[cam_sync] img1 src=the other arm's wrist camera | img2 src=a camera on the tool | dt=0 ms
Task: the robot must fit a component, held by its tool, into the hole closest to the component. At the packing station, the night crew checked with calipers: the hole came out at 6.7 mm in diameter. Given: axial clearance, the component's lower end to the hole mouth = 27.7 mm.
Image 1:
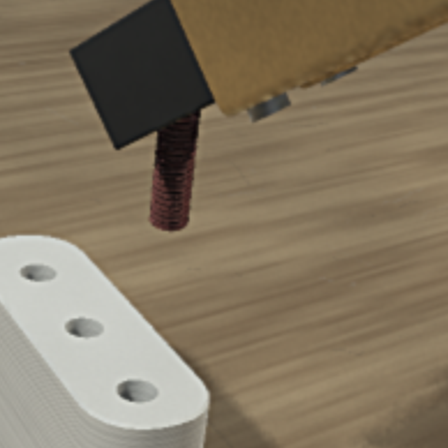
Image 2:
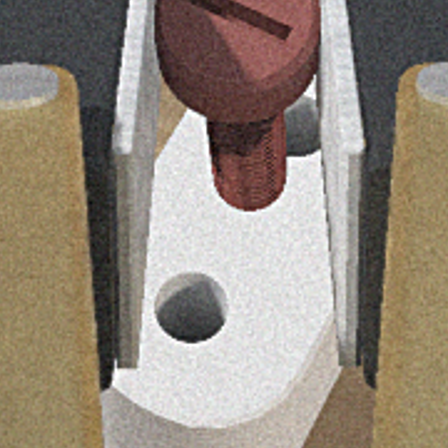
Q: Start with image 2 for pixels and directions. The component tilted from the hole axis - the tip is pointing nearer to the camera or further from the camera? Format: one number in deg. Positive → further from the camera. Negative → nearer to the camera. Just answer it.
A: 3

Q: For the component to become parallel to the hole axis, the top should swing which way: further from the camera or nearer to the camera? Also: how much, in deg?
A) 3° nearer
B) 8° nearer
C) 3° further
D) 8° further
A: C

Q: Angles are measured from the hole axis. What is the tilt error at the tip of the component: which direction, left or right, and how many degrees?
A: Right, 5°

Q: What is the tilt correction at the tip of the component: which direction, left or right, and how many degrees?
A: Left, 5°

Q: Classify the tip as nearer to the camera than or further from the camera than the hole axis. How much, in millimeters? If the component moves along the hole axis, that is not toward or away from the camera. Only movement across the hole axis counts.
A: further, 0.4 mm
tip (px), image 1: (168, 222)
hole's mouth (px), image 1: (137, 390)
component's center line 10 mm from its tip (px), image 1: (174, 160)
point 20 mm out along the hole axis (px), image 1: (148, 277)
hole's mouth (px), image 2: (191, 307)
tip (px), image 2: (250, 177)
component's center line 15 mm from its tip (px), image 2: (243, 99)
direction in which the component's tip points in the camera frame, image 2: [0.02, 0.54, 0.84]
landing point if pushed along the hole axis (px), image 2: (234, 307)
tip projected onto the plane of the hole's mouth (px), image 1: (151, 381)

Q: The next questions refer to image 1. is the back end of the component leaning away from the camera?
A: no

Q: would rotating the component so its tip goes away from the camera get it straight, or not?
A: no
